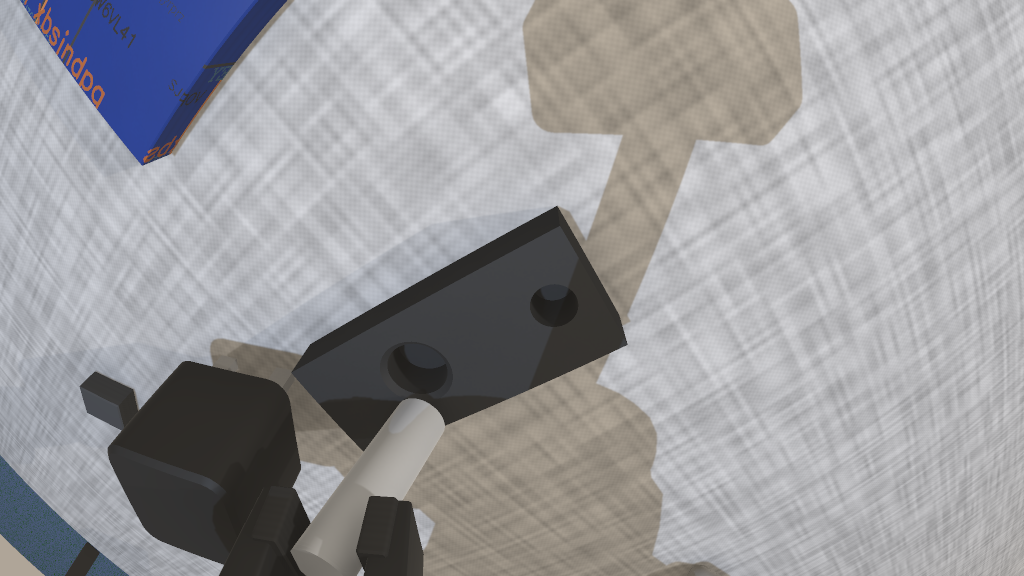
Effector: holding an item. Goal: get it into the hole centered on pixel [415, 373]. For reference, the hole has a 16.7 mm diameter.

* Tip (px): x=420, y=419
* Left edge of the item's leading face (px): x=397, y=407
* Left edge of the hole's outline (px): x=386, y=363
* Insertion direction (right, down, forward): [0.04, -0.44, 0.89]
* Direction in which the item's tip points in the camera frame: [0.28, -0.42, 0.86]
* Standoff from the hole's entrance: 2 mm
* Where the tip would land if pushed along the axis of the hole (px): x=421, y=415
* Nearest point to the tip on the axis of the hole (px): x=414, y=377
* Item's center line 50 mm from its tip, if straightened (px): x=379, y=569
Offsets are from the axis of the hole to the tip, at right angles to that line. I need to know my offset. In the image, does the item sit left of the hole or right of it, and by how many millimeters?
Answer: Right of it, 5 mm
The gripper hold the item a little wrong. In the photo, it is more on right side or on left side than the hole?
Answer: Right side
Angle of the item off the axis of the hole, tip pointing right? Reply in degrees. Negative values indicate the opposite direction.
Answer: 13
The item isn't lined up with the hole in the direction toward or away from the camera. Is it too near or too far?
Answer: Too far
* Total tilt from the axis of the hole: 14 degrees
